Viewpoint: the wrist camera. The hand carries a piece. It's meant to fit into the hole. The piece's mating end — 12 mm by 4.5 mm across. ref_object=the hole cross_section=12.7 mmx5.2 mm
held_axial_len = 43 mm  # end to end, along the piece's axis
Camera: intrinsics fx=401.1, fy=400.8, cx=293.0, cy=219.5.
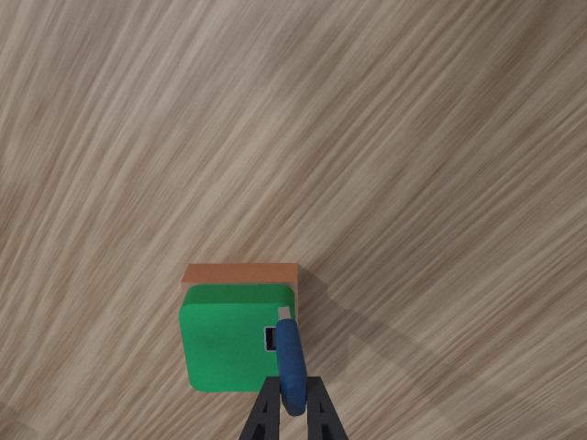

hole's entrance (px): (272, 339)
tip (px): (283, 319)
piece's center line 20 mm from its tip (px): (288, 351)
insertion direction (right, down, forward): [0.00, -0.44, 0.90]
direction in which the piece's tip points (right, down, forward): [-0.11, -0.36, 0.93]
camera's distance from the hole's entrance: 18.1 cm
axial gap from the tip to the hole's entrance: 4.4 mm
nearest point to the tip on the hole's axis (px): (271, 346)
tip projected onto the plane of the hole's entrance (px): (283, 312)
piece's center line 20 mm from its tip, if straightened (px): (282, 355)
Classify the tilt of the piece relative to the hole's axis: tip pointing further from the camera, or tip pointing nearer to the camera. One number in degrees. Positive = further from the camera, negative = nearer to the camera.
+5
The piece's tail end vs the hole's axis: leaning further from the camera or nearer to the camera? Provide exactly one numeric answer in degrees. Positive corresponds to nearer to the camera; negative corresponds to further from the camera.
+5
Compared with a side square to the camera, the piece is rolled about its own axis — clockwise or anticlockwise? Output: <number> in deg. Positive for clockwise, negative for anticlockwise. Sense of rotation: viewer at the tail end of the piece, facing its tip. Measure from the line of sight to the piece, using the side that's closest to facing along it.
+7
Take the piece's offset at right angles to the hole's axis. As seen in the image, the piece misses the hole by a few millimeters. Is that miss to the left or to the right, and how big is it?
To the right, 4.4 mm
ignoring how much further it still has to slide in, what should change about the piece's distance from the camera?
make it farther
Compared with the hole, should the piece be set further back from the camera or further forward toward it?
Further back
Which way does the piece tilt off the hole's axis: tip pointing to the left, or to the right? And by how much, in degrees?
6 deg left
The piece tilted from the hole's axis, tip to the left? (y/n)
yes
